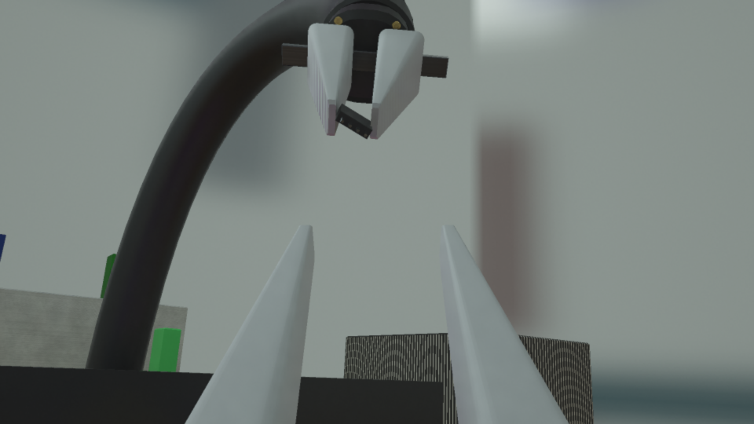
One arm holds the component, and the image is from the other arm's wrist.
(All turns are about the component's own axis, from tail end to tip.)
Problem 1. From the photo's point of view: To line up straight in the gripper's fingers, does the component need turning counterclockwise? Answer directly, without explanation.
Yes
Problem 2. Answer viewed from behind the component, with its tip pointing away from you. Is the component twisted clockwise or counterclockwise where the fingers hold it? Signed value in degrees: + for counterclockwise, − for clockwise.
27.4
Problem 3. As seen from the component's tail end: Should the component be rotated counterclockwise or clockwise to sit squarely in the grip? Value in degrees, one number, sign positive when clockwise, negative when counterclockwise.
27.4
